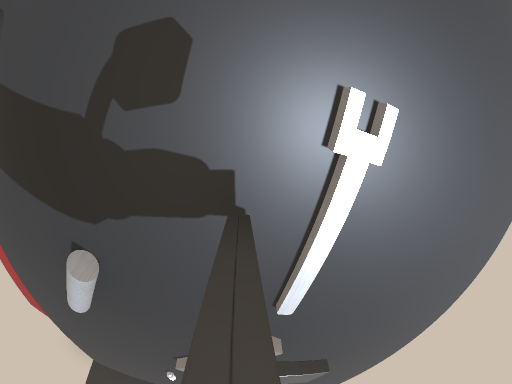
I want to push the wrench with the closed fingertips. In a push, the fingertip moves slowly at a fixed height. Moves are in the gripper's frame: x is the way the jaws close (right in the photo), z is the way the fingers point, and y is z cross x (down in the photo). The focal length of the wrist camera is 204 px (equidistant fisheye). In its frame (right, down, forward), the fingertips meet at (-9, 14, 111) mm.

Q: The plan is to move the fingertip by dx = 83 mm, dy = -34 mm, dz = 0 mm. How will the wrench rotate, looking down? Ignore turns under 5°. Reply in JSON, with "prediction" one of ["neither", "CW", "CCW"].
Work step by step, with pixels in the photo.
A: The push goes from (239, 217) to (386, 163).
In the photo, it goes mostly right.
The center of mass is at (327, 227).
The push's line passes above the center of mass.
Pushing right, above the center of mass, turns it clockwise.
Answer: {"prediction": "CW"}
